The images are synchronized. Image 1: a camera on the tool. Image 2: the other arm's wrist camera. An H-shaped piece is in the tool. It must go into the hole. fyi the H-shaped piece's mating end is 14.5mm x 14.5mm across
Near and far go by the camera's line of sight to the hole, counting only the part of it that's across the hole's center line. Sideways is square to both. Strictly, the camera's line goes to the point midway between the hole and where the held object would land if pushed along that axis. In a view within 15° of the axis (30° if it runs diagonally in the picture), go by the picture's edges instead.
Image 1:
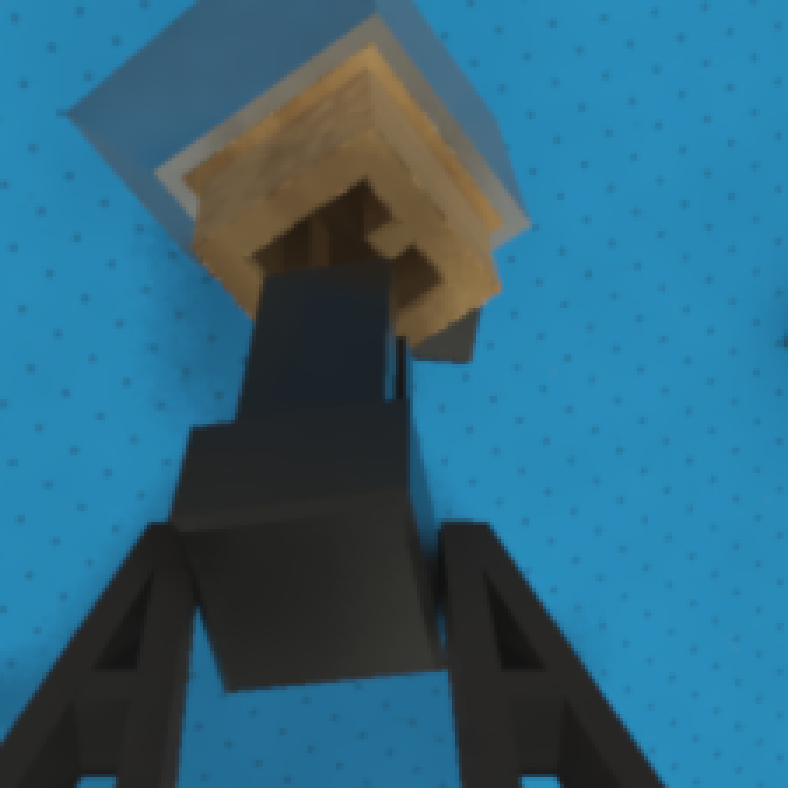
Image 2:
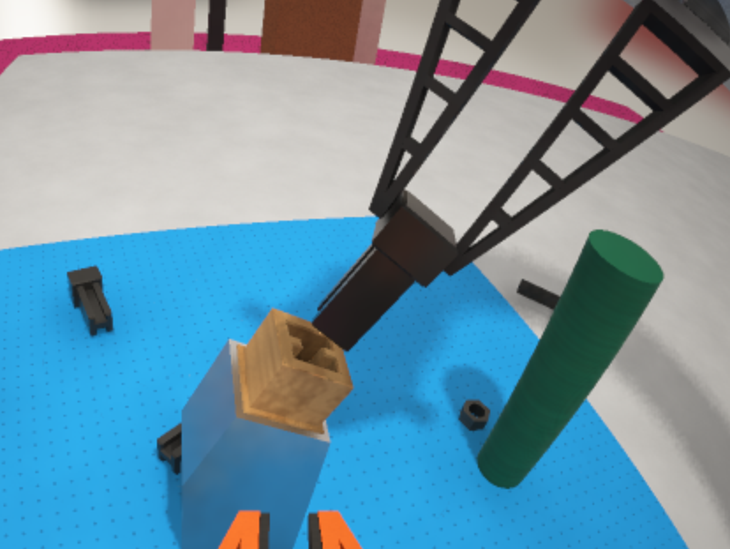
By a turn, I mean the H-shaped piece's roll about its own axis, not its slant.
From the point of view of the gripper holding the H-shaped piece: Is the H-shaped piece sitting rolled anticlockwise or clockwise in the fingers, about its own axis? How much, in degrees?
Anticlockwise, 12 degrees

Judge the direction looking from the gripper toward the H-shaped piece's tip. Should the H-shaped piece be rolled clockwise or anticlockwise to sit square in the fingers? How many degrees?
Clockwise, 12 degrees

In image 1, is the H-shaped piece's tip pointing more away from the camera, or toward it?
Away
